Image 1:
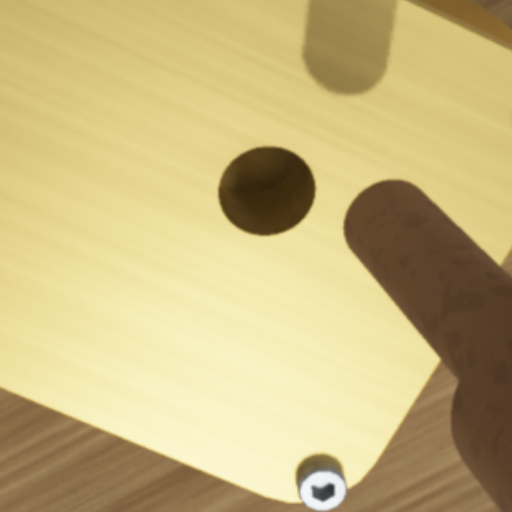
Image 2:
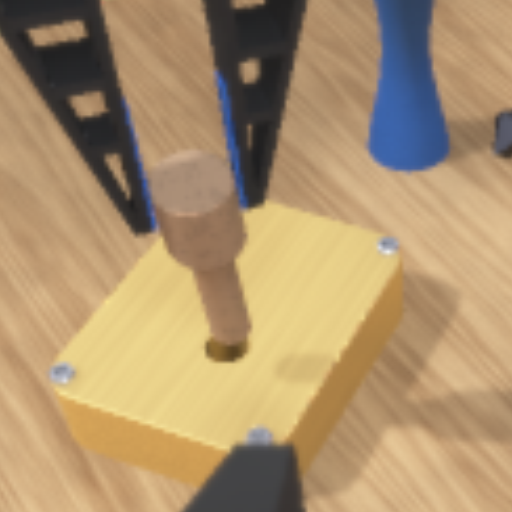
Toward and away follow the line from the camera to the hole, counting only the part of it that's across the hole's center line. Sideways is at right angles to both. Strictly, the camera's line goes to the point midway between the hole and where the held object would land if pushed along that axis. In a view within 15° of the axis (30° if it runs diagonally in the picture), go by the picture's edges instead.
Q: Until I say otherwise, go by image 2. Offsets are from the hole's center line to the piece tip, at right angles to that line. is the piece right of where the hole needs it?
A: yes

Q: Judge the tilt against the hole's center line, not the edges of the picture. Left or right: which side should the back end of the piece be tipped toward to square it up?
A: Right

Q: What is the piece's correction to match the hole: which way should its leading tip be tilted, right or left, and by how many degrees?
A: Left, 2 degrees

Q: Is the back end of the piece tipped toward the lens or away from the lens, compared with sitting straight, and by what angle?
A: Toward the lens, 10°

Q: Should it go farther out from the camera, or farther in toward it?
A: Farther out from the camera, 11 mm.
